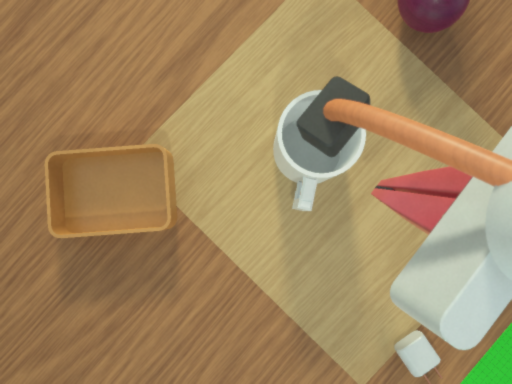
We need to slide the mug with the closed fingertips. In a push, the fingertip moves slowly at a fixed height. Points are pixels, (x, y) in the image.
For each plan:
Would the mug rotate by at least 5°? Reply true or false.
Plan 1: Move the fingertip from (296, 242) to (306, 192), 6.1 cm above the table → false
